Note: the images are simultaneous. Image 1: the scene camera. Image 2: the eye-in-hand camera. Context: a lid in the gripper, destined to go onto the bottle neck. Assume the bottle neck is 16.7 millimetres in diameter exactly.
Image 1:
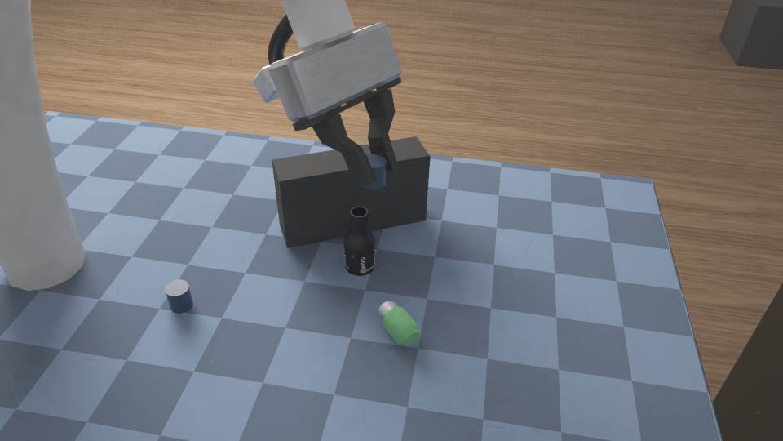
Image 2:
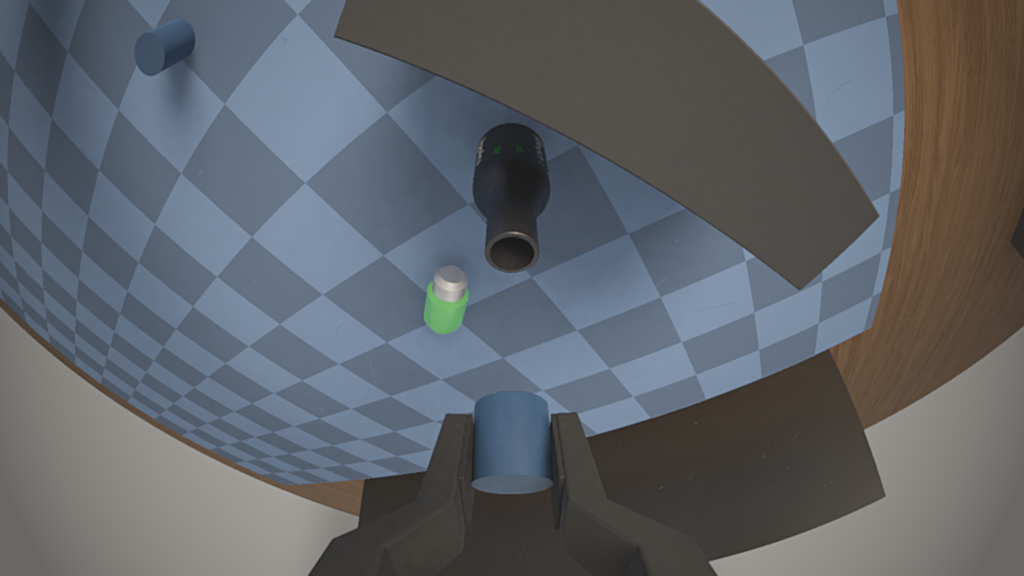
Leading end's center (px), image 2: (511, 407)
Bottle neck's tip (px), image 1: (359, 211)
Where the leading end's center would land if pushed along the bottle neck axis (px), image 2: (510, 295)
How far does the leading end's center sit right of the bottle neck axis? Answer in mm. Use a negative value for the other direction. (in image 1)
13
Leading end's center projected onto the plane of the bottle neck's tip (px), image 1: (373, 220)
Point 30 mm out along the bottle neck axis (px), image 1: (358, 184)
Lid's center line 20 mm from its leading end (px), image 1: (373, 163)
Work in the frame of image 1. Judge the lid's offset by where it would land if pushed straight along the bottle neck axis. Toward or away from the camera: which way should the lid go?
Away from the camera
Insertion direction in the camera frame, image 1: [-0.02, 0.78, 0.63]
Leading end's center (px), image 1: (373, 182)
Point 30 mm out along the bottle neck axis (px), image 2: (512, 333)
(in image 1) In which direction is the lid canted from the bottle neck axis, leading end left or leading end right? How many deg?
Left, 1°
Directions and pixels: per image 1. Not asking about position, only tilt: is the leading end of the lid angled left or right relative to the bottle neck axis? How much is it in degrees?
Left, 1°
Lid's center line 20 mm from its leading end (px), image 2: (512, 477)
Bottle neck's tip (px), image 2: (511, 254)
